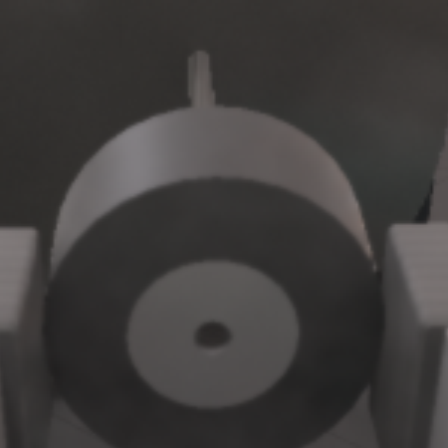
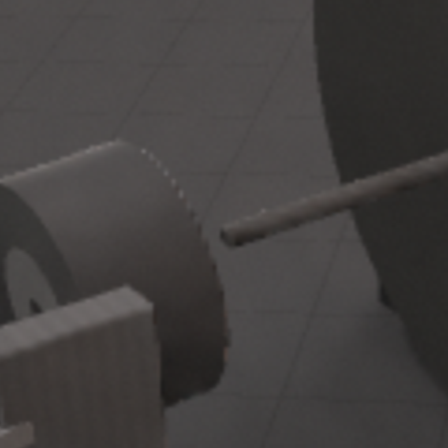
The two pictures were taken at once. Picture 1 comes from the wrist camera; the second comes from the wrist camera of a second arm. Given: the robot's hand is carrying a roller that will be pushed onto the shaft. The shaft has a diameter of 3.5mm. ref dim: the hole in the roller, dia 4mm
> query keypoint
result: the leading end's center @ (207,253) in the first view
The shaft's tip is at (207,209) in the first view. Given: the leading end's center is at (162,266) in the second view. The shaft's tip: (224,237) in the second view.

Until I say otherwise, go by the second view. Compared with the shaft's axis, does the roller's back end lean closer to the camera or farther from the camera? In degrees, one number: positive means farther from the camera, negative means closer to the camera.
+1
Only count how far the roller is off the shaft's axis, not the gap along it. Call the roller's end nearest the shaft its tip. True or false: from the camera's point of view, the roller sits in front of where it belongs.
False
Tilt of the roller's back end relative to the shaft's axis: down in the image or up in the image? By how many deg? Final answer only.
2 deg down
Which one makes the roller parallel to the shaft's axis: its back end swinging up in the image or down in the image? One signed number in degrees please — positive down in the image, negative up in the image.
-2
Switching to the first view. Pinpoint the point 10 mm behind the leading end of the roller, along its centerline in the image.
(210,295)
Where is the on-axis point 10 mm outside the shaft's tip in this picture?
(209,244)
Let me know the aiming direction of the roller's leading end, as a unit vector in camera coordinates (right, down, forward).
[0.03, -0.63, 0.77]
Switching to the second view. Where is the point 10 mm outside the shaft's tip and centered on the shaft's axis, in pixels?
(161,259)
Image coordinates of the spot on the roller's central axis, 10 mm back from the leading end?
(97,290)
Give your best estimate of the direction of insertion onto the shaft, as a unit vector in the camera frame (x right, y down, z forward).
[0.81, -0.30, 0.50]
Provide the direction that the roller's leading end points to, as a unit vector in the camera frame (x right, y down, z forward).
[0.81, -0.34, 0.48]
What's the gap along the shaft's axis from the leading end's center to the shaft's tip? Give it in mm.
10 mm
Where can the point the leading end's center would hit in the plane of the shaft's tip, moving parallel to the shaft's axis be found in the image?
(224,245)
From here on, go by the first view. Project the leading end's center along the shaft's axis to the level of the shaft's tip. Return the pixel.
(205,218)
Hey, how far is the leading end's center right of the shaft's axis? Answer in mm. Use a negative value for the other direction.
0
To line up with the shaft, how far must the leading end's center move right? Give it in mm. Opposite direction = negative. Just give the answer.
0
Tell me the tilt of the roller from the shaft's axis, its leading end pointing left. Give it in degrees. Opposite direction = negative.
0
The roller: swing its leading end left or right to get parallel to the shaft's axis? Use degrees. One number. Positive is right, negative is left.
0
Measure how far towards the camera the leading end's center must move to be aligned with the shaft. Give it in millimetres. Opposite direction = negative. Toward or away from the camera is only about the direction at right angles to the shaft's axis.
+1
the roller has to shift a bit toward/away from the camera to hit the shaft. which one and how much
toward, 1 mm
